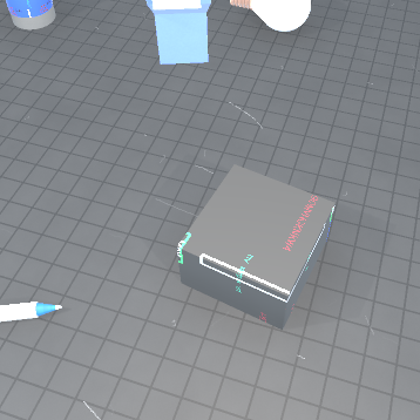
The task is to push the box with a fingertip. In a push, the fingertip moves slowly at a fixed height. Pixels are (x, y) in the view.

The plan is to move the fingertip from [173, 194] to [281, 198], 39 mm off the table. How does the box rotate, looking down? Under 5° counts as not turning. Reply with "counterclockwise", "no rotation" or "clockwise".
clockwise
